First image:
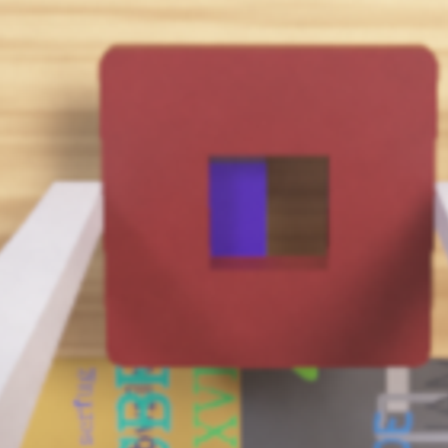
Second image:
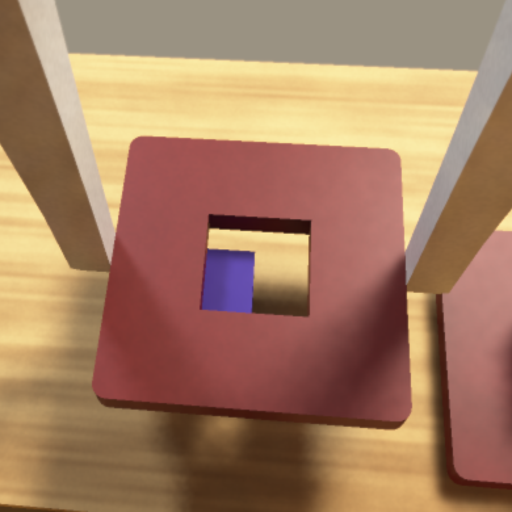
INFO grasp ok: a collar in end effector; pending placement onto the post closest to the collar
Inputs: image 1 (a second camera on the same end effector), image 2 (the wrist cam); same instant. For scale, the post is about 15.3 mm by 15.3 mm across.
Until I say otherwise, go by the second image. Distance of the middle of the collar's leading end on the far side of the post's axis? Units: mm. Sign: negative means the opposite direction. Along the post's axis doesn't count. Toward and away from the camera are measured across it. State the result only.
1.9
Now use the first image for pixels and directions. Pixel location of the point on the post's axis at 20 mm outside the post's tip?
(203, 270)
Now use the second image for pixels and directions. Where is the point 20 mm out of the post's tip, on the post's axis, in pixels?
(199, 233)
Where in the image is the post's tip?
(204, 291)
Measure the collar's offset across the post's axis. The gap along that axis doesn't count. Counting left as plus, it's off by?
-8.3 mm
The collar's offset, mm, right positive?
8.3 mm
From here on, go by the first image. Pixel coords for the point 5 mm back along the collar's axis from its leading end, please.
(268, 212)
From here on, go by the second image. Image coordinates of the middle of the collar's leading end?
(256, 277)
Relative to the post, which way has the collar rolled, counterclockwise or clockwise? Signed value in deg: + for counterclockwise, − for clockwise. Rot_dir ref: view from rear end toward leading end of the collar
0
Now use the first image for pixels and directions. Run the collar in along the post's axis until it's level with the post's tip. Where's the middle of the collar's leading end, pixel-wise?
(268, 197)
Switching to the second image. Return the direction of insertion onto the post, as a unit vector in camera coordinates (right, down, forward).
[0.04, 0.50, 0.86]
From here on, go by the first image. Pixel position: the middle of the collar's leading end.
(268, 200)
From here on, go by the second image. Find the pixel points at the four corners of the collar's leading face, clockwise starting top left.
(134, 151), (395, 165), (405, 431), (95, 406)
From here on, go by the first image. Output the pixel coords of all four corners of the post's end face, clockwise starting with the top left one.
(155, 162), (265, 162), (265, 266), (157, 266)
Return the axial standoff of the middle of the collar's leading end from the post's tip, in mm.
1.2 mm
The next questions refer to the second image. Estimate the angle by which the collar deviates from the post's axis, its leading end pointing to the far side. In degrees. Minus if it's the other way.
0
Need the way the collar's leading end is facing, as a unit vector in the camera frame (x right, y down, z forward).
[0.04, 0.50, 0.86]
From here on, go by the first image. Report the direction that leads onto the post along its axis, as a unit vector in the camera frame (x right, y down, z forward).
[0.00, -0.19, 0.98]
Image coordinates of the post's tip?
(211, 214)
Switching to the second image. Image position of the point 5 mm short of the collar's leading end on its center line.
(257, 263)
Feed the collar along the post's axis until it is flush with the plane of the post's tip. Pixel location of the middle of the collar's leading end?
(256, 280)
